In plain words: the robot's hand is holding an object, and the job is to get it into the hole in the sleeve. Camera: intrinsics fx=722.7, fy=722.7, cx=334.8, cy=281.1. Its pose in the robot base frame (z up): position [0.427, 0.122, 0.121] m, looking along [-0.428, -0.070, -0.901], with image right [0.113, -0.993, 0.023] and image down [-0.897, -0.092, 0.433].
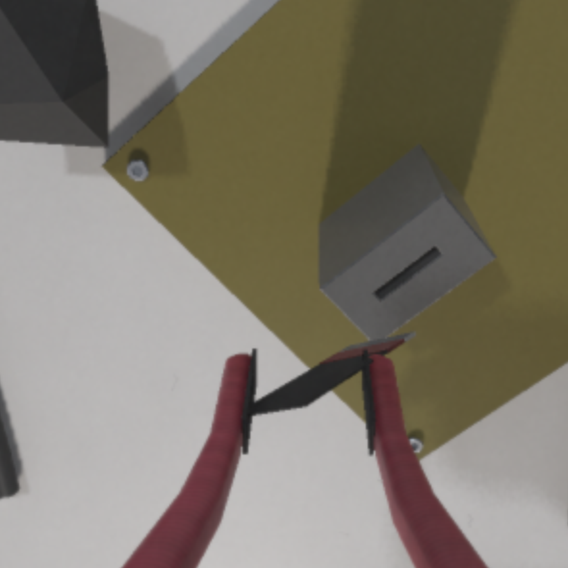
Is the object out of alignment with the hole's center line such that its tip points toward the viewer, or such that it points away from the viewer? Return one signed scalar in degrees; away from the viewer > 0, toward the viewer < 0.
19

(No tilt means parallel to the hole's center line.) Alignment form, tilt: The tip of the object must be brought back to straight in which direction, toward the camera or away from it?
The tip must be brought back 19° toward the camera.

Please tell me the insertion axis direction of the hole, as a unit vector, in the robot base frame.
[0.00, 0.00, -1.00]

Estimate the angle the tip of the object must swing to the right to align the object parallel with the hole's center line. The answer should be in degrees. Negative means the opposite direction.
-28

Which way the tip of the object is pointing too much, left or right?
It points too much to the right.

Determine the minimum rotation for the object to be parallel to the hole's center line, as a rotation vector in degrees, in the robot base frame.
[32, -7, 0]

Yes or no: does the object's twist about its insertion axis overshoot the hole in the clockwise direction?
Yes

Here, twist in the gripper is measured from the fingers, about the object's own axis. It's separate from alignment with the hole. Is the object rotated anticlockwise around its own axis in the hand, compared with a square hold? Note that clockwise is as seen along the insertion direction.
yes

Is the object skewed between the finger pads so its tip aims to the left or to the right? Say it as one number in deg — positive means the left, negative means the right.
-31

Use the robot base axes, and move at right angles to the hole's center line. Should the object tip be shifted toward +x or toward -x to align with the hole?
+x

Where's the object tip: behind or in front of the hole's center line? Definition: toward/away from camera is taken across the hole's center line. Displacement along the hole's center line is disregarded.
behind

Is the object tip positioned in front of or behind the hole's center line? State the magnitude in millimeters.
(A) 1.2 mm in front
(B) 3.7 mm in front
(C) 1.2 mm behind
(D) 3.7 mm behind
D

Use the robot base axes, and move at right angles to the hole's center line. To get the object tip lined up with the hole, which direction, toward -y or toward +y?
-y

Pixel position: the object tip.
x=381, y=340

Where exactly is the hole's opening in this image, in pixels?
x=407, y=273

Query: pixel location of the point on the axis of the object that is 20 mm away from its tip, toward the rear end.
x=317, y=380

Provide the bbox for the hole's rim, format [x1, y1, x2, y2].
[373, 246, 442, 300]

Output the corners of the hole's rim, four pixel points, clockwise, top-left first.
x=373, y=292, x=435, y=246, x=442, y=254, x=380, y=300

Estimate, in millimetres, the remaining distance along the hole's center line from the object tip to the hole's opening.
14.5 mm

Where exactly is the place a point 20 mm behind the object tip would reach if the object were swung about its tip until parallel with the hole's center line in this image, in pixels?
x=393, y=415

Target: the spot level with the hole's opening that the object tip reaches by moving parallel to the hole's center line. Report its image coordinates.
x=375, y=299
